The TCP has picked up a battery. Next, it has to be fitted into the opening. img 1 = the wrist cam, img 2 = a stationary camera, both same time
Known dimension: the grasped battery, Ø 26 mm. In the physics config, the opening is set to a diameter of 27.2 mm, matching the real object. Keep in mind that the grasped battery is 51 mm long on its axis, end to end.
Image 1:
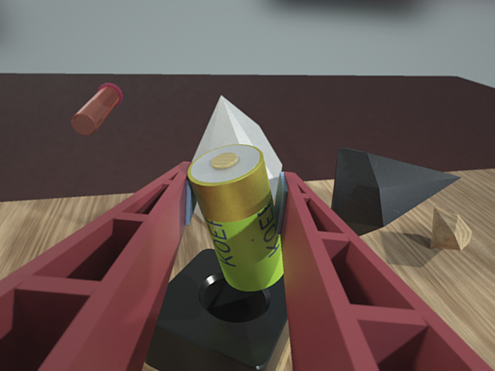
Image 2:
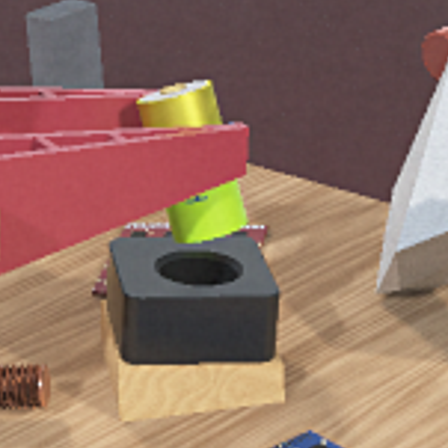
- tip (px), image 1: (254, 265)

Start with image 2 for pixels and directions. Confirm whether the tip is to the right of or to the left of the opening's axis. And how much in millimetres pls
right, 4 mm
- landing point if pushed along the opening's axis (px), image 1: (250, 296)
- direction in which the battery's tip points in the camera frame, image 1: [0.21, 0.82, 0.53]
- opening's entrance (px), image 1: (234, 294)
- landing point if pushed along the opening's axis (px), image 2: (208, 275)

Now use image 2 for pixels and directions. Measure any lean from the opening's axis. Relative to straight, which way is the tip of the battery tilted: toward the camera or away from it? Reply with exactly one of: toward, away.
toward

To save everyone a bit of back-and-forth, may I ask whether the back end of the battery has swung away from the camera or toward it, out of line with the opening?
Away
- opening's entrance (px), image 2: (198, 267)
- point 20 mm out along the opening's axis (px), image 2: (201, 214)
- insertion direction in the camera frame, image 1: [-0.10, 0.91, 0.40]
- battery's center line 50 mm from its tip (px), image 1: (224, 162)
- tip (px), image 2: (211, 231)
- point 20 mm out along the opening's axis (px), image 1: (239, 256)

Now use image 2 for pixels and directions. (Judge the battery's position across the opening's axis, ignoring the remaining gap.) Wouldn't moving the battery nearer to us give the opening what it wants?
No
